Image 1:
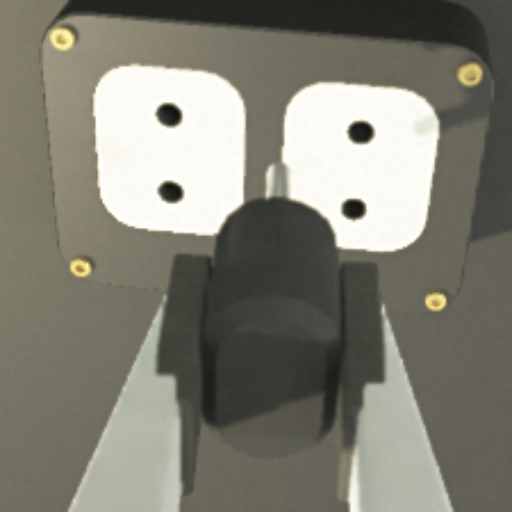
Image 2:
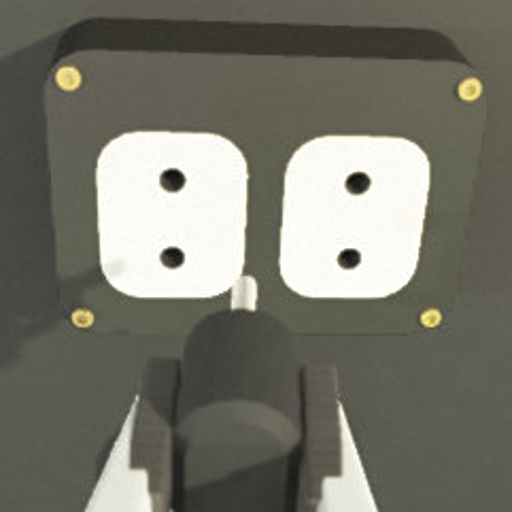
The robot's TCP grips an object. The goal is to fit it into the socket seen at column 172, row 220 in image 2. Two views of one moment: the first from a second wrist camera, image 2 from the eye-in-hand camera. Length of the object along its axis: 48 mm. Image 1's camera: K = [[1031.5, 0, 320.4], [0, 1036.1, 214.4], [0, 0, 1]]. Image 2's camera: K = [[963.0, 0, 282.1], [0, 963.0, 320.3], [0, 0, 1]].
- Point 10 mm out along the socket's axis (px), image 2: (172, 241)
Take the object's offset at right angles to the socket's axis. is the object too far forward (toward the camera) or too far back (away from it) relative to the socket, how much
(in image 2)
too far back, 8.3 mm
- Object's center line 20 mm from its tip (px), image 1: (275, 279)
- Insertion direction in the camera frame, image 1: [0.08, -0.54, 0.84]
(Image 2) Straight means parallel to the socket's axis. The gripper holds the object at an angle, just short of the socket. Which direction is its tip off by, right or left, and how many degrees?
Right, 5 degrees
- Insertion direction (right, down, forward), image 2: [-0.10, -0.54, 0.84]
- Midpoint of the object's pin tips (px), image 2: (242, 325)
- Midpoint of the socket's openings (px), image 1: (357, 171)
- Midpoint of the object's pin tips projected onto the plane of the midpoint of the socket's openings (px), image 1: (294, 135)
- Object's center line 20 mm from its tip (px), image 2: (239, 385)
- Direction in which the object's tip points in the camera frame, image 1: [-0.01, -0.54, 0.84]
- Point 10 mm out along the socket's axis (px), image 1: (355, 196)
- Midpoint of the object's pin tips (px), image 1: (278, 215)
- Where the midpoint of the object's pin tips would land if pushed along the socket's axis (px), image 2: (234, 250)
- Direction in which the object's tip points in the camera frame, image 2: [-0.01, -0.54, 0.84]
